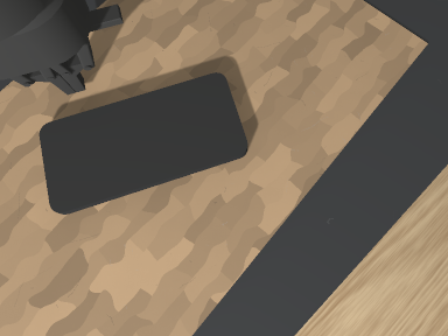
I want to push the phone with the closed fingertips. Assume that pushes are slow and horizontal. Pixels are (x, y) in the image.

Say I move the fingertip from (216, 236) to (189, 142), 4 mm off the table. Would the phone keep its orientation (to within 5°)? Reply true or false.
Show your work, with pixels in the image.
In the image, it goes mostly up.
The center of mass is at (144, 140).
The push's line passes right of the center of mass.
Pushing up, right of the center of mass, turns it counterclockwise.
Answer: false
